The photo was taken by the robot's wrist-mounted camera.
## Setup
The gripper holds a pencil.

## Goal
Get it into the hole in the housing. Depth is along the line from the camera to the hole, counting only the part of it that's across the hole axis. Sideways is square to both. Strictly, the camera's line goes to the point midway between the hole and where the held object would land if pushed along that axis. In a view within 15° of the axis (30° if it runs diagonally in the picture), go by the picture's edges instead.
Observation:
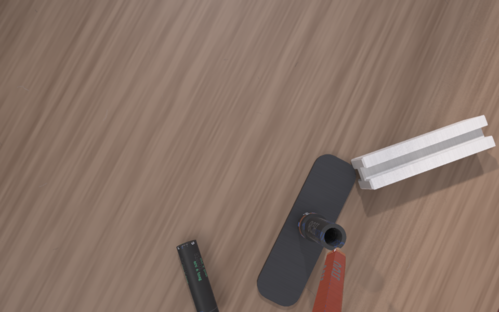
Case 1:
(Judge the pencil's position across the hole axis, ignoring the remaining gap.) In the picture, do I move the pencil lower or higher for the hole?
Move it higher in the picture.

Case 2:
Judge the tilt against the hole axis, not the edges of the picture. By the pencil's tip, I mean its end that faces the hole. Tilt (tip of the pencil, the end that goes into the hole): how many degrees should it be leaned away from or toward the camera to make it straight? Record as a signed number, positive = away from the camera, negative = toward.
-15°

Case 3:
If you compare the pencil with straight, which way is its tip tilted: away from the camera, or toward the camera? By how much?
Away from the camera, 15 degrees

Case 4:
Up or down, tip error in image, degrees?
Up 15°

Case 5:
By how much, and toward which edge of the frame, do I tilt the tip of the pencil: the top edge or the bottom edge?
15° toward the bottom edge

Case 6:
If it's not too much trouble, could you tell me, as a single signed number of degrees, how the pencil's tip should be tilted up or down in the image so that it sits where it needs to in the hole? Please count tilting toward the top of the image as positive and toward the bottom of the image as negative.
-15°
